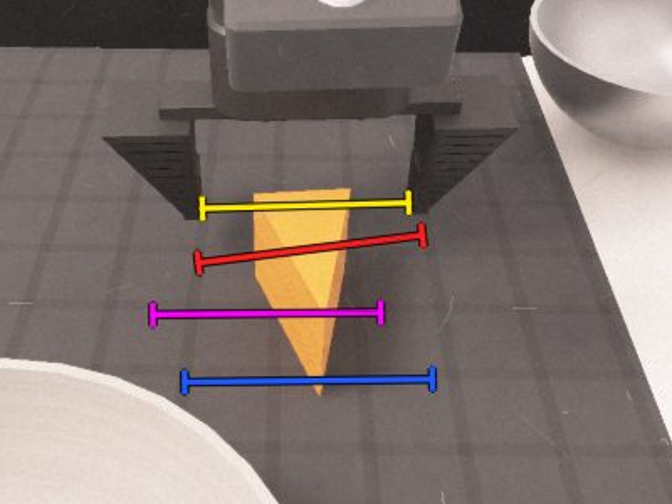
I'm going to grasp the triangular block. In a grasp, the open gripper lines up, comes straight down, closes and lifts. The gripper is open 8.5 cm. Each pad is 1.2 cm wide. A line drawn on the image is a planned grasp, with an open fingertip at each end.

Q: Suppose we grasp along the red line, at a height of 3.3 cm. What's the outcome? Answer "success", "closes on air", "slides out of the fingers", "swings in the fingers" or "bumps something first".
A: success
